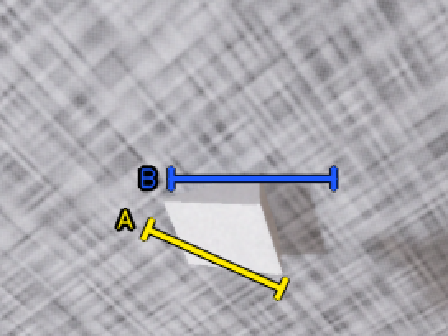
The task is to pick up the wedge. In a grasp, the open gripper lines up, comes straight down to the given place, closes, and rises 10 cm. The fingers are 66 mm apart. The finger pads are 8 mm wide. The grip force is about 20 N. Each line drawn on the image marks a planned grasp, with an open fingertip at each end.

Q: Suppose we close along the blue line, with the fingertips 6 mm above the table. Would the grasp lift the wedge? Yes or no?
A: No
